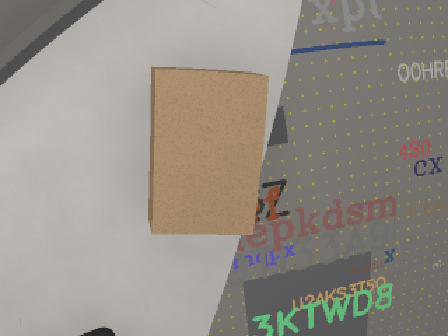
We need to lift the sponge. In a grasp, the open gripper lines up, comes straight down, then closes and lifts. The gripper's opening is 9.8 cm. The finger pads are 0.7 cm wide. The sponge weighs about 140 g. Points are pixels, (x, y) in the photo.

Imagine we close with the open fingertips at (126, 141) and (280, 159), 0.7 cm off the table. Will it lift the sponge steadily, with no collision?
No.
